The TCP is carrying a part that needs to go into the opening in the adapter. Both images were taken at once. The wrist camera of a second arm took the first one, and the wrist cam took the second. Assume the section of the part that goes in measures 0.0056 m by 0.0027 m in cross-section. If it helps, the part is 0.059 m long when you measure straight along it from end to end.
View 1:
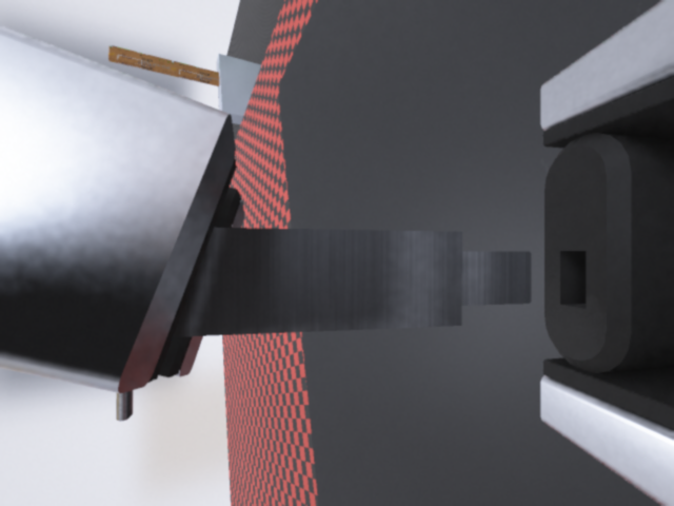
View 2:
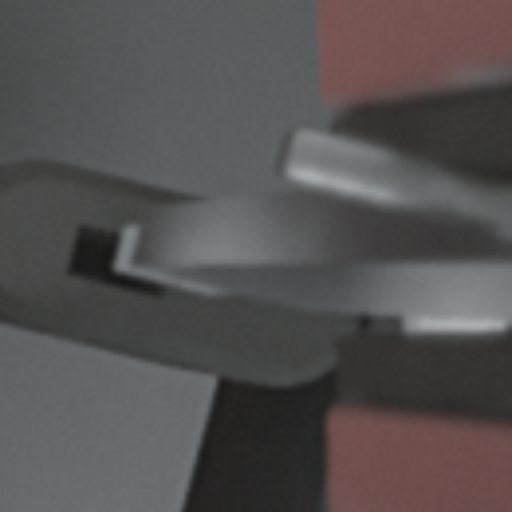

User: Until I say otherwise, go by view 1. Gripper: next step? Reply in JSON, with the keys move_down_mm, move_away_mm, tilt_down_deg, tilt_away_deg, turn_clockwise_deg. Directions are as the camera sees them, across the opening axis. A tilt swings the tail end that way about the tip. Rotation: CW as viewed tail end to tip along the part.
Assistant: {"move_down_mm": 0.3, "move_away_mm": -0.1, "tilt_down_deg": 0, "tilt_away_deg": 0, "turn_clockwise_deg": 0}
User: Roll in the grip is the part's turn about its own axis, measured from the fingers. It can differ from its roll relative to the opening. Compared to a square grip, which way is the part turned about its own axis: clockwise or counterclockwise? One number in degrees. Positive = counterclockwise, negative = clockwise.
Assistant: -15.5
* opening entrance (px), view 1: [572, 278]
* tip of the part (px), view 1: [522, 276]
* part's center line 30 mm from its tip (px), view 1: [247, 279]
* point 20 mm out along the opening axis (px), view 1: [410, 281]
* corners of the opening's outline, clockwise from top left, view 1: [560, 251], [586, 250], [586, 309], [560, 304]
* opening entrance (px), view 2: [120, 261]
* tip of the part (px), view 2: [163, 259]
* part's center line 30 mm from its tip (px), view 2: [465, 254]
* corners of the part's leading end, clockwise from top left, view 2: [123, 226], [214, 249], [203, 292], [112, 269]
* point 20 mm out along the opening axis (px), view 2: [259, 259]
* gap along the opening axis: 6.5 mm
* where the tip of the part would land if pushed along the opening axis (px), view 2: [125, 260]
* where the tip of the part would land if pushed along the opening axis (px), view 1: [571, 276]
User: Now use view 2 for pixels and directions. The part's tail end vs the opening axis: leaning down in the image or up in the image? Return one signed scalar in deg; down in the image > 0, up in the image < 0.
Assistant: 0.0
